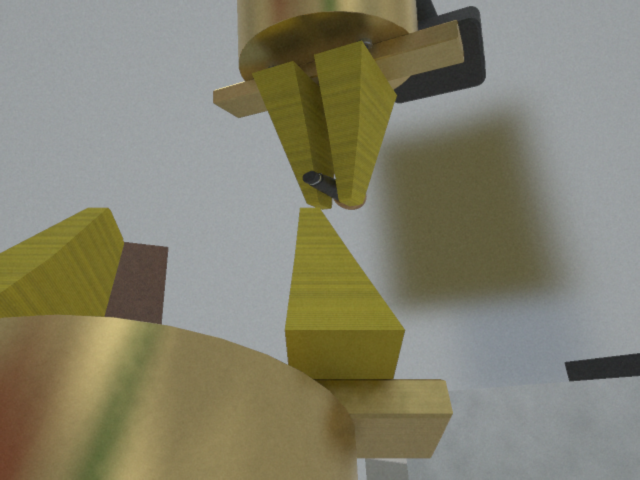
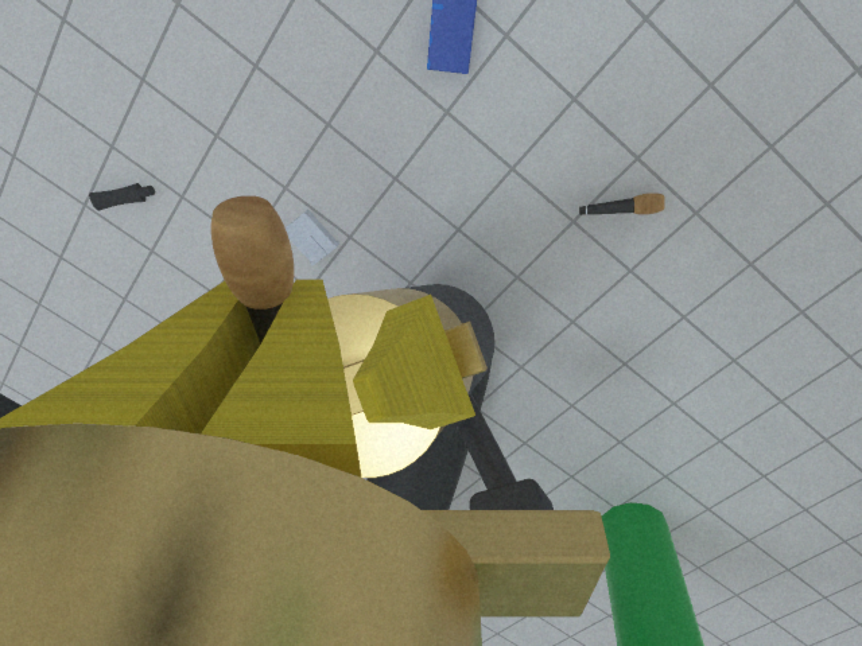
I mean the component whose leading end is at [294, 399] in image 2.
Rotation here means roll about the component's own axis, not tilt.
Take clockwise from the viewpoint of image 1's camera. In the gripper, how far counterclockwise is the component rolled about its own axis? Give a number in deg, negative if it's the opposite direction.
+18
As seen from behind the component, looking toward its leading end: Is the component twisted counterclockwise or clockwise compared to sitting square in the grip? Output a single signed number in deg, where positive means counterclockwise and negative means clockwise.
-18
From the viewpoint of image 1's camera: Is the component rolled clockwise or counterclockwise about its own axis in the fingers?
counterclockwise
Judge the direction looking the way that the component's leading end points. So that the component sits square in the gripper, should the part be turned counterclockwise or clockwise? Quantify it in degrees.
counterclockwise, 18°
